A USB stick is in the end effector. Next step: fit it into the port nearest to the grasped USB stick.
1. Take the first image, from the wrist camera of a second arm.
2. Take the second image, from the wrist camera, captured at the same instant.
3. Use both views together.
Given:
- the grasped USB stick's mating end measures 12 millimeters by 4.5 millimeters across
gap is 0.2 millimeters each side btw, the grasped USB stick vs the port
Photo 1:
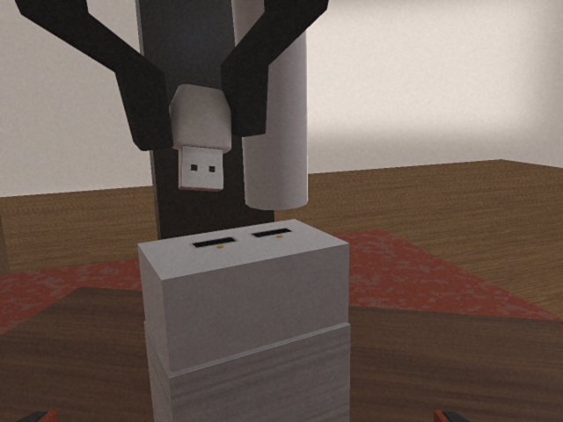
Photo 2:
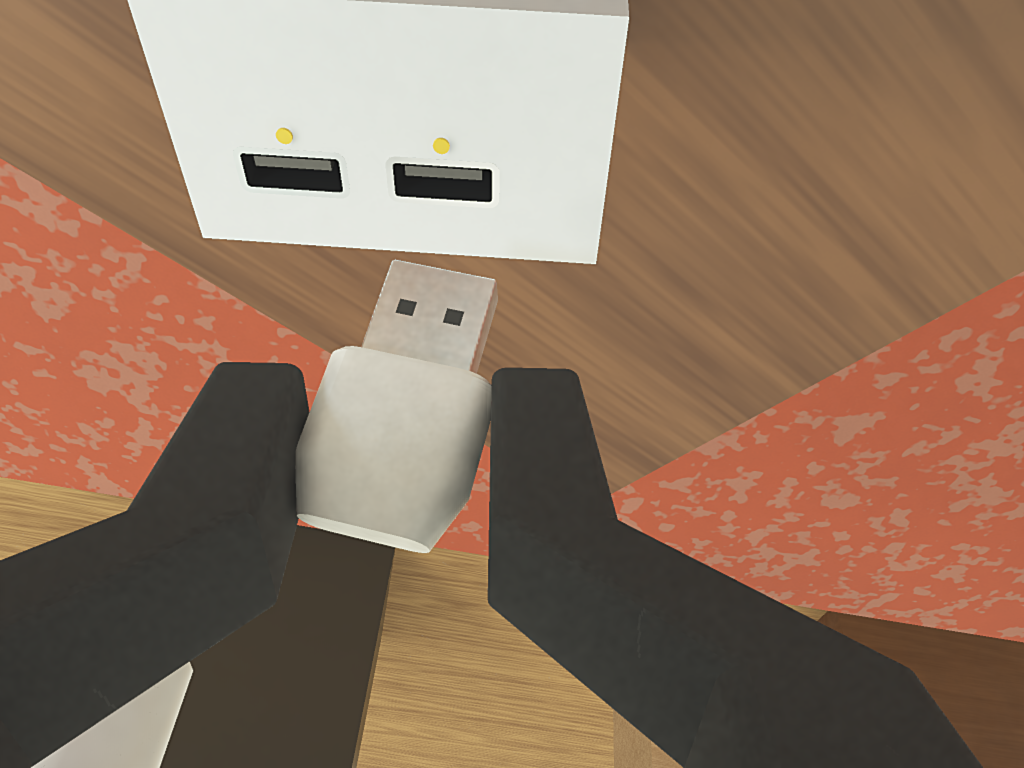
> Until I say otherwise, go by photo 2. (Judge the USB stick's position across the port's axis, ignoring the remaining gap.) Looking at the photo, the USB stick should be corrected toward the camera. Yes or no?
Yes
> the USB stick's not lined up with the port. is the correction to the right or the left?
to the left
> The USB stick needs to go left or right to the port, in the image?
Left
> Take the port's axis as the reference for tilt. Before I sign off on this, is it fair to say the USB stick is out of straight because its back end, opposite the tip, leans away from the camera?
Yes
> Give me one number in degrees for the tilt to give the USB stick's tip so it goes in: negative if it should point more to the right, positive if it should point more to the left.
+5°
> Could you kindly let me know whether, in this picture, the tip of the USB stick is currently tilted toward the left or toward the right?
The tip is tilted toward the right.
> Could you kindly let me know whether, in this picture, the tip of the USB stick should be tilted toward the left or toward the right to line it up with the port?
The tip should be tilted toward the left.
